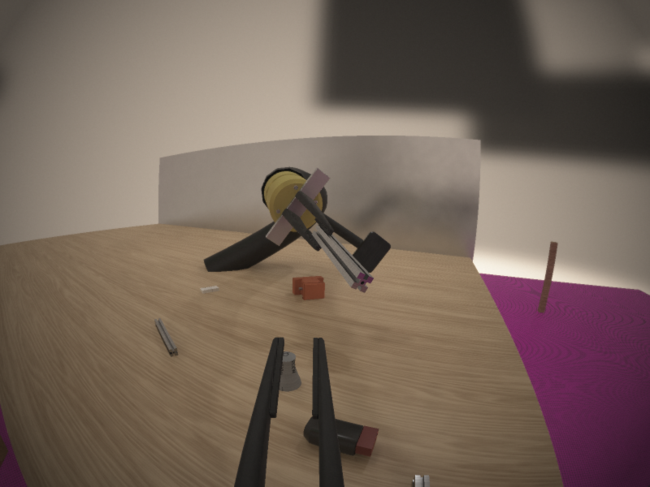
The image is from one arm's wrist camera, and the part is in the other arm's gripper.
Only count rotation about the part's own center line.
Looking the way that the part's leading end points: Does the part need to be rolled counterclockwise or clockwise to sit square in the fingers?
counterclockwise

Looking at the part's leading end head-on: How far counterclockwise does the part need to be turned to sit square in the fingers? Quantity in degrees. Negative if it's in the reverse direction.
-8.7

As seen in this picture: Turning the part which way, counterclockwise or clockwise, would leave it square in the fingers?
clockwise
